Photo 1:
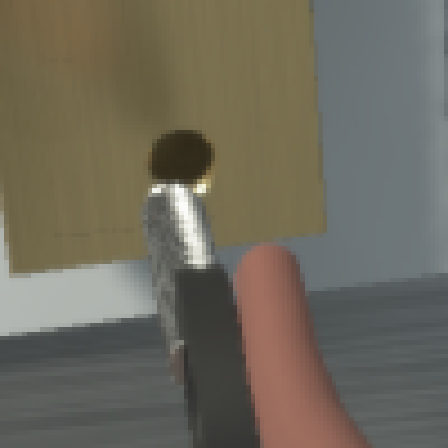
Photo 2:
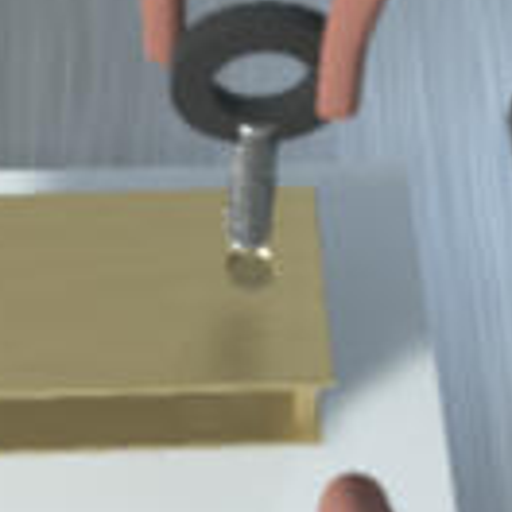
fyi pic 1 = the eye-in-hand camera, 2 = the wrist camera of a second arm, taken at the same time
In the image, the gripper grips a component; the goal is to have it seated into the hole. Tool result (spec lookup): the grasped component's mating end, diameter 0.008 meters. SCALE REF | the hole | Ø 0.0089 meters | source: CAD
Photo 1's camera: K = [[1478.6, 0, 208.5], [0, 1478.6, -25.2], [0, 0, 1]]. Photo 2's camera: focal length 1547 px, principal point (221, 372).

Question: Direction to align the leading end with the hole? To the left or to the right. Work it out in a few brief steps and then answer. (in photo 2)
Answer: Leading end at (248, 234), hole at (250, 268)
Gap along the axis ≈ 15.8 mm
Pushed straight in, it lands at (244, 281)
Its miss has a component of 5.5 px to the left
Scale that way ≈ 5.32 px/mm
Offset = 5.5 / 5.32 = 1.0 mm
=> right

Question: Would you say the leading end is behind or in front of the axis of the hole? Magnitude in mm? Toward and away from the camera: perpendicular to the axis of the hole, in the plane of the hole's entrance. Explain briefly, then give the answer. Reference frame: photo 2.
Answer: Photo 2: leading end at (248, 234), hole at (250, 268)
Photo 1: leading end at (172, 210), hole at (182, 163)
Let g be the gap along the axis, d the offset away from photo 2's camera, and s the offset to the right in photo 2
s ≈ -1.0 mm
In photo 2 it looks 6.1 mm out along the axis: 0.55 g + 0.84 d = 6.1
In photo 1 it looks -2.6 mm across the axis (right is positive): 0.96 d - 0.27 s = -2.6
Solving: g = 15.7 mm, d = -3.0 mm
=> in front, 3.0 mm

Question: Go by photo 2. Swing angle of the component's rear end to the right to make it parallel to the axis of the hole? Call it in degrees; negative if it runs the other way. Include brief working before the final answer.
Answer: Leading end at (248, 234)
50 mm back along its center line: (263, 46)
If it were straight, that would be at (263, 46)
The difference has a component of 0.0 px to the right
At about 6.65 px/mm, that's 0.0 / 6.65 = 0.0 mm
Its rear end leans asin(0.0 / 50) = 0° that way
=> 0

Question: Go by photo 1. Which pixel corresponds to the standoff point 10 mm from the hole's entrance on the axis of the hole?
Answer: (191, 196)

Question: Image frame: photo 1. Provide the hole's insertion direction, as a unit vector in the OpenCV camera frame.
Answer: [-0.13, -0.31, 0.94]

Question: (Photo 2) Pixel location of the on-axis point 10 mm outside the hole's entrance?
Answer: (253, 238)

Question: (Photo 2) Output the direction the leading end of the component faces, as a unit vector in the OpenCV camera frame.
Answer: [-0.03, 0.49, 0.87]

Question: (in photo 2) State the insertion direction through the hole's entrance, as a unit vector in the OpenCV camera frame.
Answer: [-0.03, 0.49, 0.87]

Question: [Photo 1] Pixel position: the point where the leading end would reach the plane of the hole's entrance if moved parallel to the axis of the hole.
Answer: (160, 156)

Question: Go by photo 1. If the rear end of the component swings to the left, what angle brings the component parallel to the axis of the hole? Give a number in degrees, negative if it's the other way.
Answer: 0
